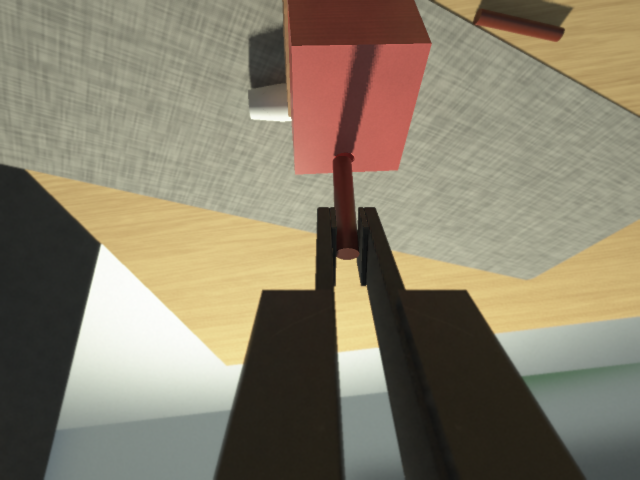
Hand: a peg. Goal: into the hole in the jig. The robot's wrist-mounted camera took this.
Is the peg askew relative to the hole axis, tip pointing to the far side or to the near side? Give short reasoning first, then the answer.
If it were straight, the peg would be seen about 47° from end-on
It's seen about 36° from end-on
Its tail end leans 47 - 36 = 11° to the near side, so its tip points to the far side
=> Far side
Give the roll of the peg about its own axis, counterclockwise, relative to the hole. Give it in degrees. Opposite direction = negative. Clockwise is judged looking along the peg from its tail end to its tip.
1
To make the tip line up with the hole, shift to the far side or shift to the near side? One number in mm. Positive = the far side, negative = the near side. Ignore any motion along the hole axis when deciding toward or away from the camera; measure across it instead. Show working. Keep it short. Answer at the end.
Tip at (342, 161), hole at (344, 158)
Gap along the axis ≈ 1.8 mm
Pushed straight in, it lands at (341, 158)
Its miss has a component of 0.3 px to the near side
Scale that way ≈ 1.58 px/mm
Offset = 0.3 / 1.58 = 0.2 mm
=> 0.2
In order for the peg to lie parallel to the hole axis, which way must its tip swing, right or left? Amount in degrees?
Left, 3°
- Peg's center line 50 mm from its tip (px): (346, 244)
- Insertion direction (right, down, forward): [-0.09, -0.83, 0.56]
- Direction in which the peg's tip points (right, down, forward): [0.00, -0.72, 0.70]
